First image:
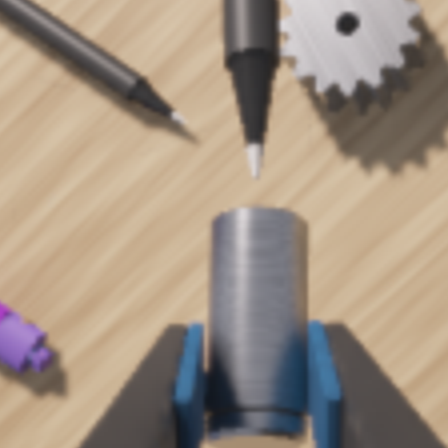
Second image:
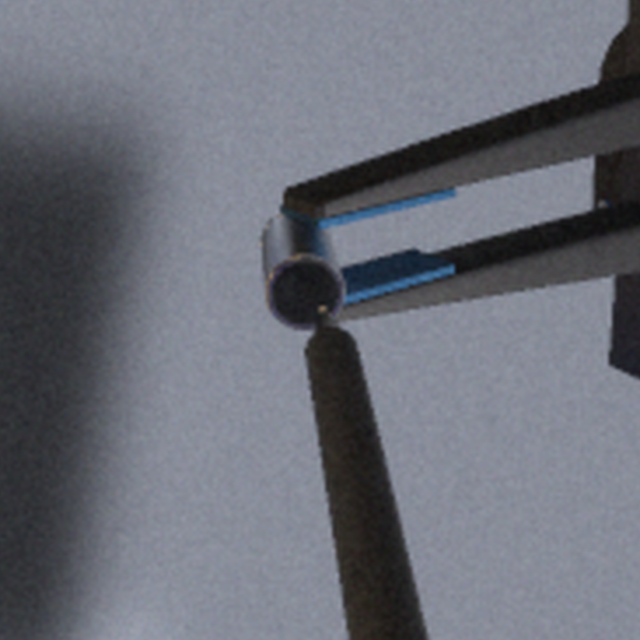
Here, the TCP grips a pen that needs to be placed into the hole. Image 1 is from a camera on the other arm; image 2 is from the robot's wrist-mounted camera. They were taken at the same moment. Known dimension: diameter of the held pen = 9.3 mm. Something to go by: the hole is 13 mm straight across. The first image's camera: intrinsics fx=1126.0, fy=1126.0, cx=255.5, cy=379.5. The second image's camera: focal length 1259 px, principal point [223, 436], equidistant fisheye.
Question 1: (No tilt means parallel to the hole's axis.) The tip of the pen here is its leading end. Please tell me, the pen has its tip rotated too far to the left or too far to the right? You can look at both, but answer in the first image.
Too far to the right.
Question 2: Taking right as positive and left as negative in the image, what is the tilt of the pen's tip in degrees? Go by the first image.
2.6°
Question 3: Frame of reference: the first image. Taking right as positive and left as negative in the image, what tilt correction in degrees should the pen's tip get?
-2.6°
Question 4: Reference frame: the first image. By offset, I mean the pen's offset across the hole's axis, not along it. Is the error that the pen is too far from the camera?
No
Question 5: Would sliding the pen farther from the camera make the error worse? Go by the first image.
No
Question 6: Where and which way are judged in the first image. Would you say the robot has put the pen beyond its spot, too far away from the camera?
No
